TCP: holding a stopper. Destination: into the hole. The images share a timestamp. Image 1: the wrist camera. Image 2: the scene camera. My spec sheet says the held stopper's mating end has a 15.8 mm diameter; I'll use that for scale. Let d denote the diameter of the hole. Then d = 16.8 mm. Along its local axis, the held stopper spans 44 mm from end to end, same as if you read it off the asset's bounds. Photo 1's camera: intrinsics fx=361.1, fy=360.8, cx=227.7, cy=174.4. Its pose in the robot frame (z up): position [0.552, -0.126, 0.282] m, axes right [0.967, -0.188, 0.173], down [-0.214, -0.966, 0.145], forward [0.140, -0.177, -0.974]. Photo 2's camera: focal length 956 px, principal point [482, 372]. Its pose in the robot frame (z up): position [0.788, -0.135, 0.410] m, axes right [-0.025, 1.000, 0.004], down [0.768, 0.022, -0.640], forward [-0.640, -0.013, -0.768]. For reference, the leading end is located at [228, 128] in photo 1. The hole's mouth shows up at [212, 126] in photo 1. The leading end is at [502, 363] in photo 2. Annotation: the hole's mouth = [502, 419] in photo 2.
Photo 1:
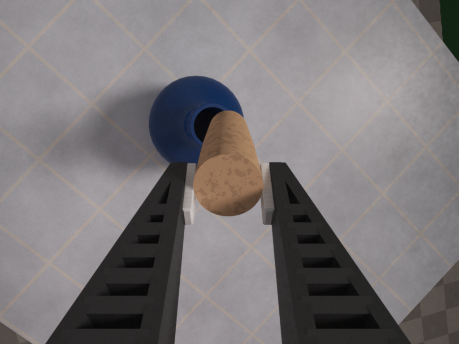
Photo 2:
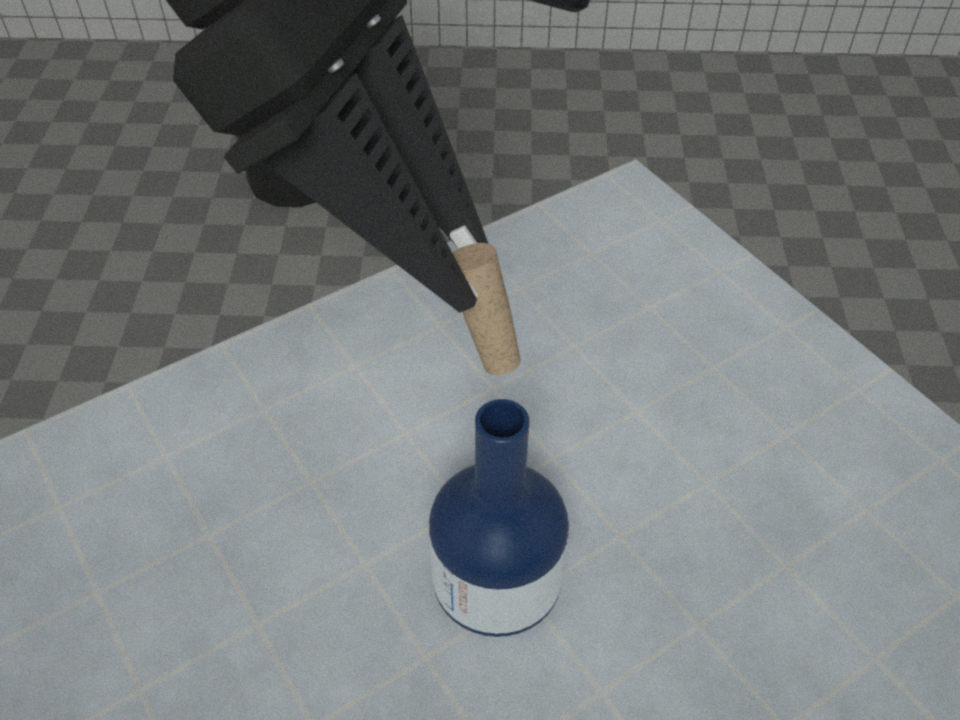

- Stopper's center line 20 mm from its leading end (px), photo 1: [228, 149]
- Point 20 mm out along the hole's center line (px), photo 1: [219, 127]
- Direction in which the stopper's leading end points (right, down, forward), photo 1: [0.00, -0.43, 0.90]
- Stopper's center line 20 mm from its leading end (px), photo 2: [488, 316]
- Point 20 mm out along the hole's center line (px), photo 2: [503, 386]
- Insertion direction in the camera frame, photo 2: [0.00, 0.64, 0.77]
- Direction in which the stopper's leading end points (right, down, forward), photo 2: [0.25, 0.78, 0.58]
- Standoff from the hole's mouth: 33.6 mm
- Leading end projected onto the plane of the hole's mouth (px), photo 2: [500, 421]
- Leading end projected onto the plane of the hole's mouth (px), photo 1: [215, 127]

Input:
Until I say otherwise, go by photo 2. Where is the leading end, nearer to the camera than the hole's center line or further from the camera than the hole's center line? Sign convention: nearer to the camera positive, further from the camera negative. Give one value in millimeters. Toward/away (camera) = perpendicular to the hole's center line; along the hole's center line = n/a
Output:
0.9

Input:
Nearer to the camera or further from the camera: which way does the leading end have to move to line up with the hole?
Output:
Further

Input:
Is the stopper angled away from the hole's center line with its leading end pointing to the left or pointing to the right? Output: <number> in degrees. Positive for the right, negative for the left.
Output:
15

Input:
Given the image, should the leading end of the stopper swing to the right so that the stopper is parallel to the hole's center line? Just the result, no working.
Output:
No

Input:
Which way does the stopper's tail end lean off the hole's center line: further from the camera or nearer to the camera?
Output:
Further

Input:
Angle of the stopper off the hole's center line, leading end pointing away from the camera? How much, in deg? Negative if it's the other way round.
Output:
-13

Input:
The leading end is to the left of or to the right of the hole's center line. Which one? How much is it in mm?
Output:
Left, 0.6 mm

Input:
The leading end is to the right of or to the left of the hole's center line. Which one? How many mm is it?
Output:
Left, 0.6 mm
